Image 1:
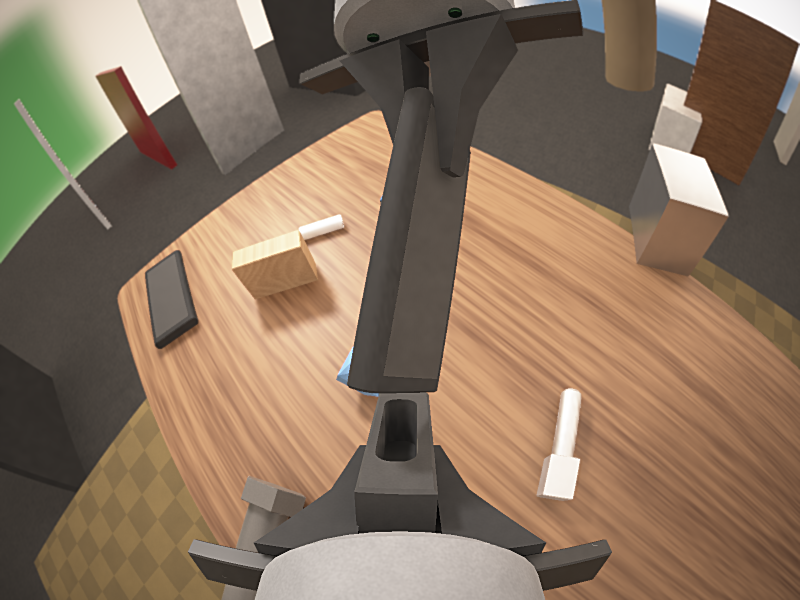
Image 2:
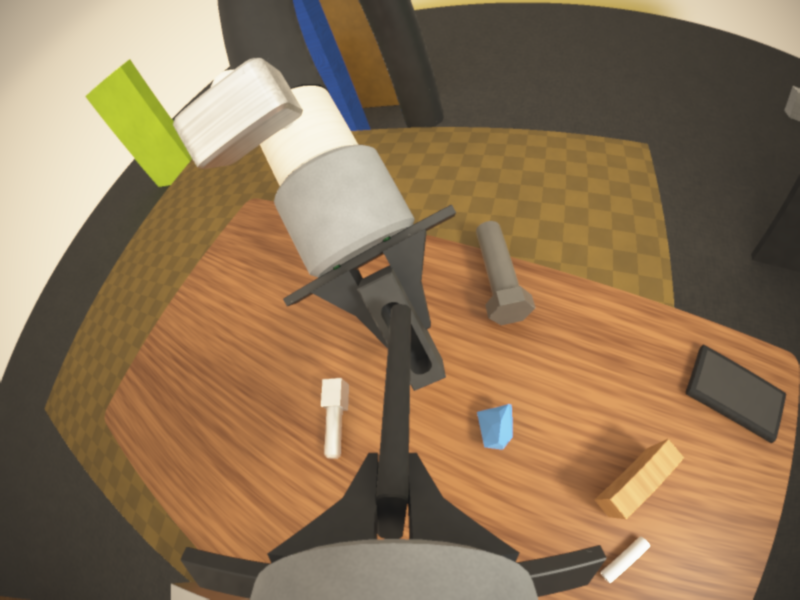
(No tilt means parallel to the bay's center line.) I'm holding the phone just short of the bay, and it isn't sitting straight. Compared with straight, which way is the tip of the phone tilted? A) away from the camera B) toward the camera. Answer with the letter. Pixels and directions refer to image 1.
B
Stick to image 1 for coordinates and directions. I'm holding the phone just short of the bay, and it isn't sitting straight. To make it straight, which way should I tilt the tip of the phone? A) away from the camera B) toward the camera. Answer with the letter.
A
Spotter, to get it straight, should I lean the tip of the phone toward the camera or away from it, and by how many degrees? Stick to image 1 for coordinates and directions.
Away from the camera, 16°
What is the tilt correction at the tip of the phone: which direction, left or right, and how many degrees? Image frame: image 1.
Right, 9°
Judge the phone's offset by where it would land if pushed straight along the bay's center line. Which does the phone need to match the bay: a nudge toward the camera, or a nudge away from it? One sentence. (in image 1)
It needs a nudge away from the camera.
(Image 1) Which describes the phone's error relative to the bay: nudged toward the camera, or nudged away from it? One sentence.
It's nudged toward the camera.
